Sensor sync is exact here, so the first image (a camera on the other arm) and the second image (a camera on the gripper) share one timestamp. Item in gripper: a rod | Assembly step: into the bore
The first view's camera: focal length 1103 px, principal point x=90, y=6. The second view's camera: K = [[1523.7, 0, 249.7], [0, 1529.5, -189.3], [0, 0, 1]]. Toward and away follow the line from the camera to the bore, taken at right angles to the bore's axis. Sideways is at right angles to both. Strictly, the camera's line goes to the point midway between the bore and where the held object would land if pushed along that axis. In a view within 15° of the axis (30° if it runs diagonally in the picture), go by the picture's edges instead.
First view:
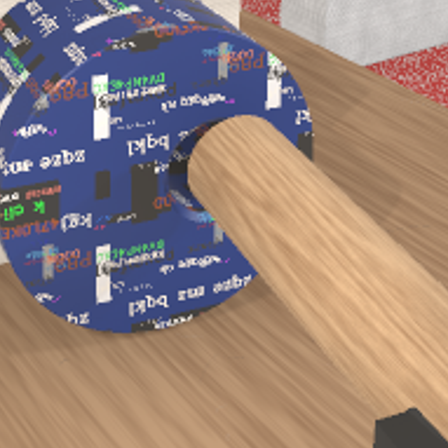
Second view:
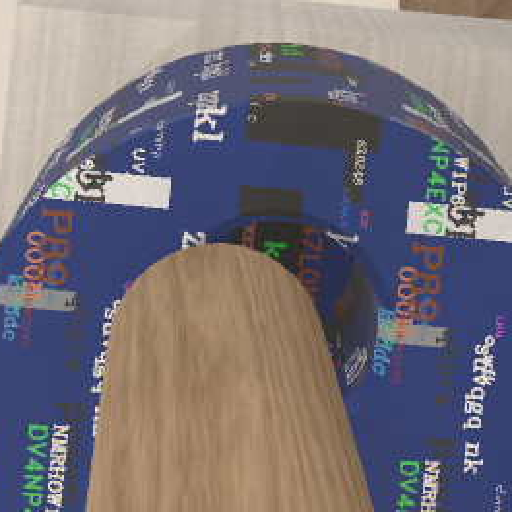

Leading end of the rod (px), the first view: x=235, y=162
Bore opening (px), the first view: x=216, y=170
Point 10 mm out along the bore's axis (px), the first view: x=233, y=186
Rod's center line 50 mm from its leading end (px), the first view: x=335, y=269
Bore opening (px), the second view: x=275, y=328
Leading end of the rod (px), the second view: x=215, y=352
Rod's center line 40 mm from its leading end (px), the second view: x=226, y=492
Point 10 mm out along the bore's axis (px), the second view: x=276, y=354
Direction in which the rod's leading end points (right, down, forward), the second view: [-0.05, 0.00, 1.00]
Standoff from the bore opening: 11 mm
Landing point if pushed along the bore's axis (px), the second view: x=217, y=324
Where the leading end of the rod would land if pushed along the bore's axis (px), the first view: x=217, y=144
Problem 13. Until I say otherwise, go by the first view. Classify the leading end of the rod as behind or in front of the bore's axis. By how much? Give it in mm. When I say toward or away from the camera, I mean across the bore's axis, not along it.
In front, 6 mm
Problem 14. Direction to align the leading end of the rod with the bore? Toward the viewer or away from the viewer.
Away
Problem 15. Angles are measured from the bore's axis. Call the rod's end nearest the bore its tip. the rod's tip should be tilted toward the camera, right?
no
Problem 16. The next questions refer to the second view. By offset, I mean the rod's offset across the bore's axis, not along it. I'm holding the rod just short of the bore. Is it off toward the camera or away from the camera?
It's off toward the camera.
